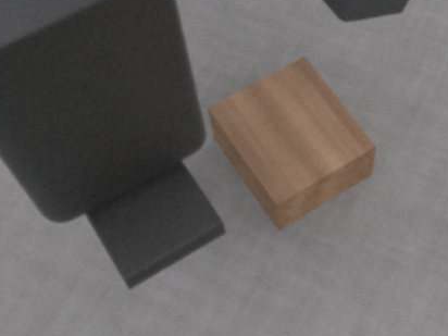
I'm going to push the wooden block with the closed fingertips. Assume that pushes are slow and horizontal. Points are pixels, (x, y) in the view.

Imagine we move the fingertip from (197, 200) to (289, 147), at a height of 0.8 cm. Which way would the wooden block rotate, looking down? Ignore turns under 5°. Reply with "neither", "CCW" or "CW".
neither
